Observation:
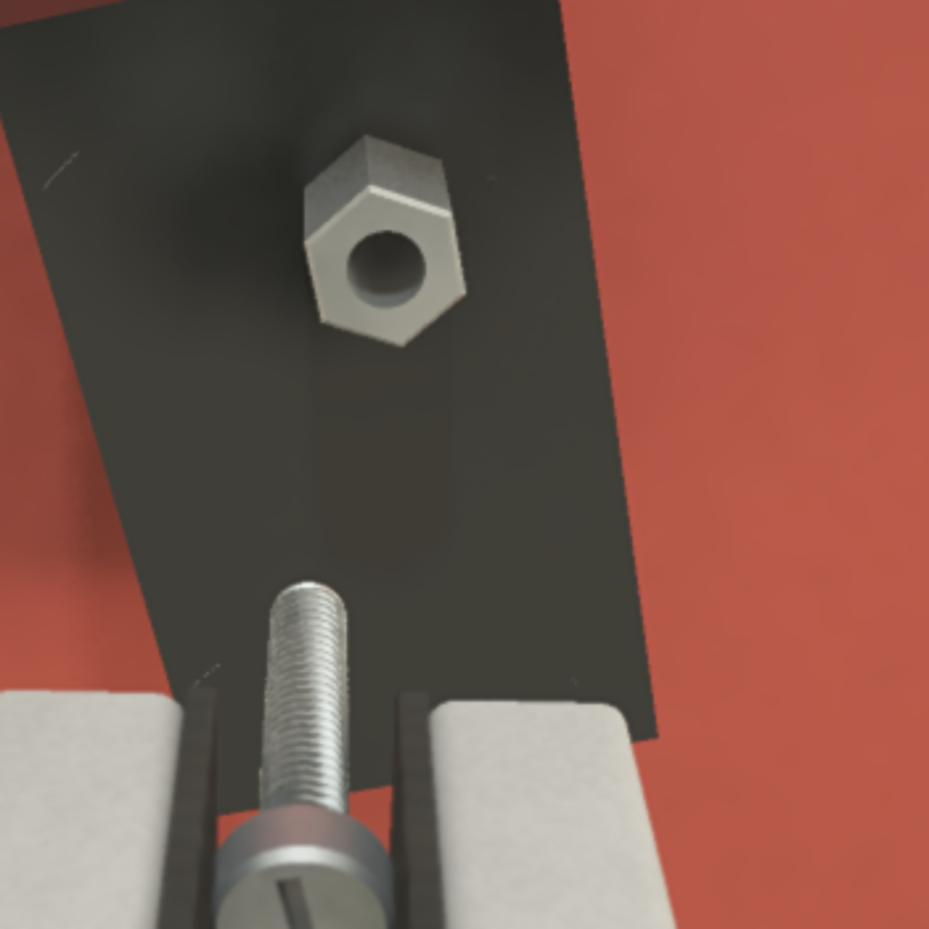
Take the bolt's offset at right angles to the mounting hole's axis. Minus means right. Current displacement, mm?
7.3 mm
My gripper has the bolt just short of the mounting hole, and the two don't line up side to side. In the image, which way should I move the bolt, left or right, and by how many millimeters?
Right, 7.3 mm
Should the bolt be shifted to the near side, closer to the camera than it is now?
Yes
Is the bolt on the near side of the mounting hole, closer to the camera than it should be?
No
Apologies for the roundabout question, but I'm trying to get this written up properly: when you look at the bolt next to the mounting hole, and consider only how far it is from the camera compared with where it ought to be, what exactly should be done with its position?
Move it closer to the camera
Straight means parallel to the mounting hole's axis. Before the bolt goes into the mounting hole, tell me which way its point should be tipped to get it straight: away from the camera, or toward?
Toward
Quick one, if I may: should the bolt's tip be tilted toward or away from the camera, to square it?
Toward
